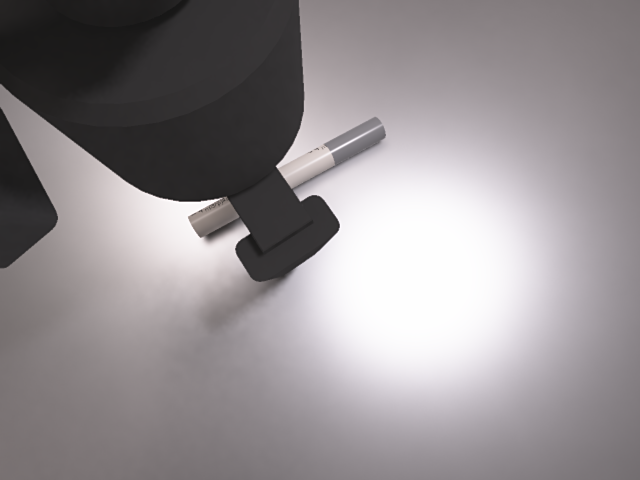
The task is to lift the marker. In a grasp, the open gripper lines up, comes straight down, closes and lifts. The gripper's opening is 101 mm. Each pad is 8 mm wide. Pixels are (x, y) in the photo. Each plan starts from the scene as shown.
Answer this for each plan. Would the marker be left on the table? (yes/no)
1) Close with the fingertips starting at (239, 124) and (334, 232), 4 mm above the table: no
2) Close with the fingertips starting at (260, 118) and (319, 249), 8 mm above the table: no
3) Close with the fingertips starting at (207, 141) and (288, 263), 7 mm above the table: no
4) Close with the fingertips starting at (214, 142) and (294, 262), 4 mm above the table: no
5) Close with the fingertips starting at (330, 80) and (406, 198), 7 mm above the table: no
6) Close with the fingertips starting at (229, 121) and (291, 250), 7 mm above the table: no
